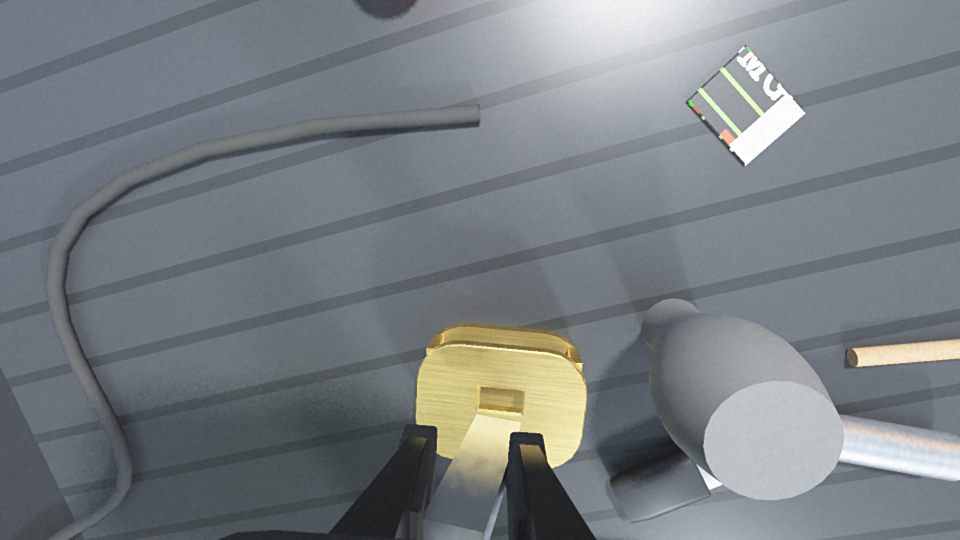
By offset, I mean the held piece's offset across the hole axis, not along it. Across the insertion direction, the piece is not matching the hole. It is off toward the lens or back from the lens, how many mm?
Back from the lens, 3.3 mm.

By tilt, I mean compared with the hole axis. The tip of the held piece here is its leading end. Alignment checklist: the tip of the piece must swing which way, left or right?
left

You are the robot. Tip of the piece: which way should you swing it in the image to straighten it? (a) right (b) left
b

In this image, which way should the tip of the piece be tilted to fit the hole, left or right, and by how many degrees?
Left, 8 degrees
